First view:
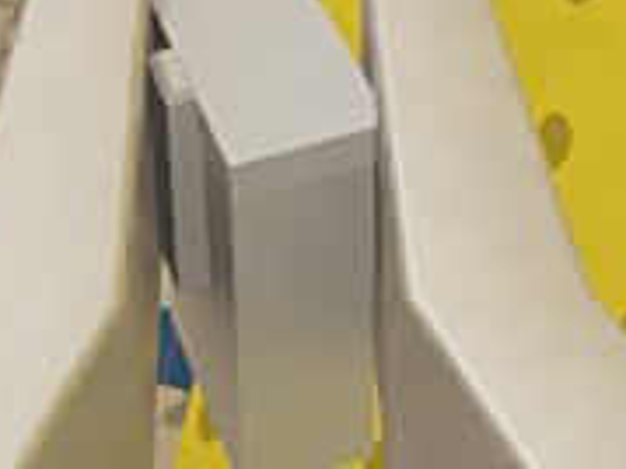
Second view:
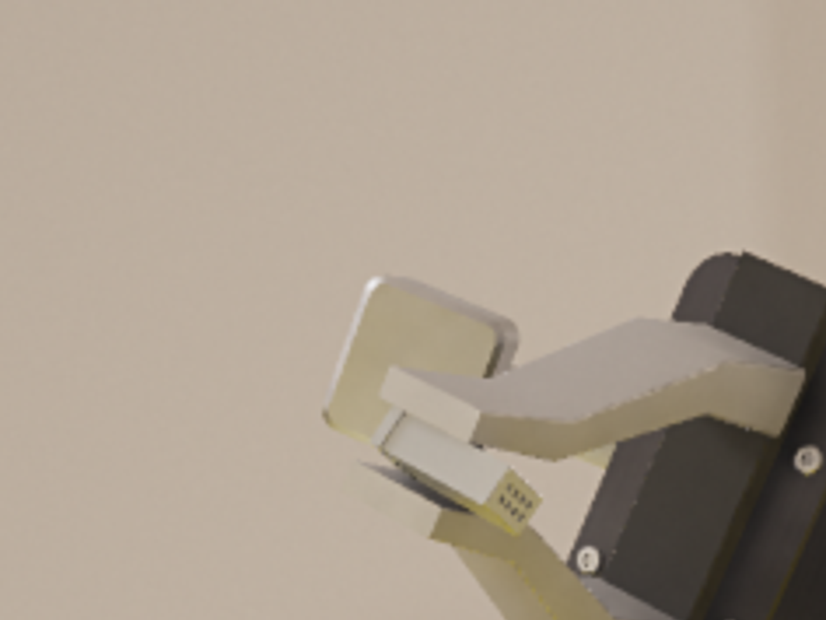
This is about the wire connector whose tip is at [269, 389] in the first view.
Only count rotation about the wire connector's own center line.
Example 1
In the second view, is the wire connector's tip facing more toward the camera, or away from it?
Toward
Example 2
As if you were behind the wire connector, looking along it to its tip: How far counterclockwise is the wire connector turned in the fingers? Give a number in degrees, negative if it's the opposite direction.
18.6
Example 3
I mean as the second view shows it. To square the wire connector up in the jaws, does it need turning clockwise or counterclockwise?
Counterclockwise
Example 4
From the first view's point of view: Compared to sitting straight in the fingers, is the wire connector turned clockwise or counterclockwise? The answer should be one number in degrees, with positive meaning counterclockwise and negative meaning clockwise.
18.6
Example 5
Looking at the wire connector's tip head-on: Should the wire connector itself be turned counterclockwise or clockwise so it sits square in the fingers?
Counterclockwise
